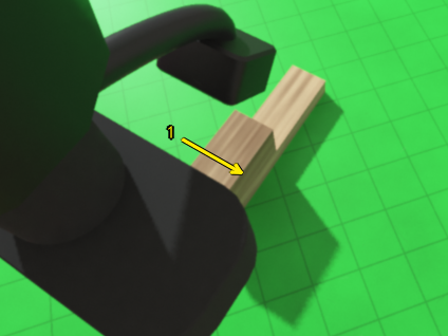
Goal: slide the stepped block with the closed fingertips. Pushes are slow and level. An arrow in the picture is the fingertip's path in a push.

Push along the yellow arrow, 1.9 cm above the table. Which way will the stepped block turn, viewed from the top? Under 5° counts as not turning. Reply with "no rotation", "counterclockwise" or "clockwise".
counterclockwise

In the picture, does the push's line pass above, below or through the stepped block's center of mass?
Below it

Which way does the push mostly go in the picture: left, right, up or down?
right

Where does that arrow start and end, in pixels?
From [183, 139] to [241, 172]
